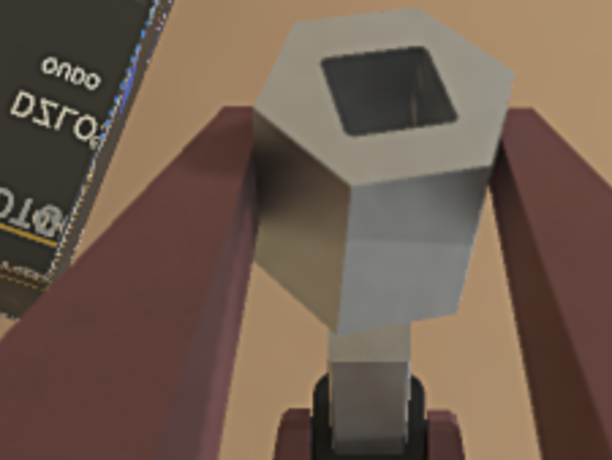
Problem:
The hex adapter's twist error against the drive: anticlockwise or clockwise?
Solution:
The twist error is anticlockwise.
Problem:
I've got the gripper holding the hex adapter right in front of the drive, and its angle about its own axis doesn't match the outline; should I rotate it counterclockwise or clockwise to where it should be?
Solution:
Rotate it 15° clockwise.
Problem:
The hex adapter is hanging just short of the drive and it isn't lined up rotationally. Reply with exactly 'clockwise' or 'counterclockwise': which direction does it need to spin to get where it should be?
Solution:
clockwise
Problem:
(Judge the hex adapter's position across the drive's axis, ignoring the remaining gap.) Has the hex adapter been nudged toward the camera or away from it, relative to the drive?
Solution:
Toward it
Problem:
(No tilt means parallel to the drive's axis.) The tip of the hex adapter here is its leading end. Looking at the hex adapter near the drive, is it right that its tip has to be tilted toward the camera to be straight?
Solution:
No
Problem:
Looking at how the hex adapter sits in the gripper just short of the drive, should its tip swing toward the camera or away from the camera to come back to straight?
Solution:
Its tip should swing 4° away from the camera.
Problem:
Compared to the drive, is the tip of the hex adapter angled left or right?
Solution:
Left.
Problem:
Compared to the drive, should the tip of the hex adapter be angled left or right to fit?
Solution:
Right.
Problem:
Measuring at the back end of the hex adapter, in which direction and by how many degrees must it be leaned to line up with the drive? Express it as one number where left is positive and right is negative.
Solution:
+4°
